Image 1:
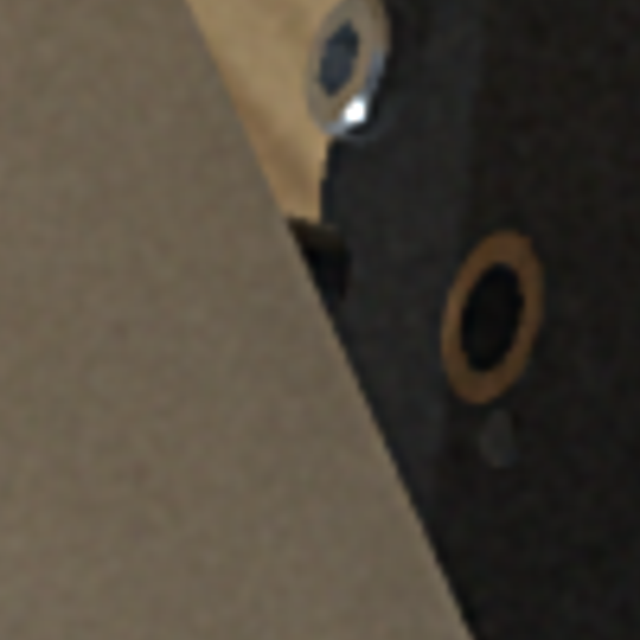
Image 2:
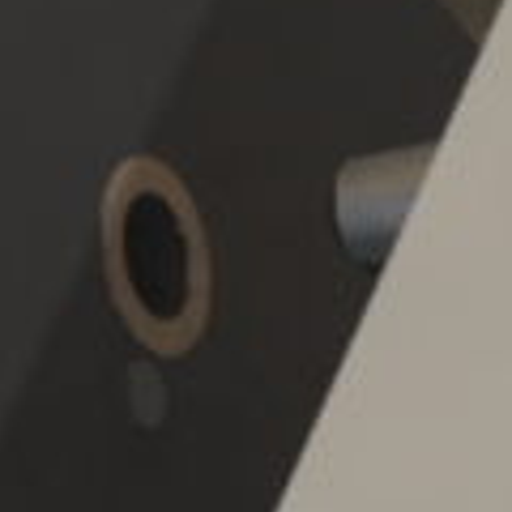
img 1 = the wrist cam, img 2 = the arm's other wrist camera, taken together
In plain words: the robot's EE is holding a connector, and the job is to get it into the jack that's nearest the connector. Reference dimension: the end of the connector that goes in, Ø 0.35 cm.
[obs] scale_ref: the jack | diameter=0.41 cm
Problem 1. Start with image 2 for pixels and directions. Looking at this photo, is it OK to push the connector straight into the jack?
Yes. It's lined up and straight, so push it straight in.
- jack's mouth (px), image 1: (491, 317)
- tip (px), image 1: (333, 276)
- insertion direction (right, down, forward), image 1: [0.92, 0.21, 0.32]
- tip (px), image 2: (348, 218)
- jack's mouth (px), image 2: (156, 256)
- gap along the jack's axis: 6.5 mm
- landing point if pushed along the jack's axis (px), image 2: (157, 254)
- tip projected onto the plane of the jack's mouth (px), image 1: (492, 314)
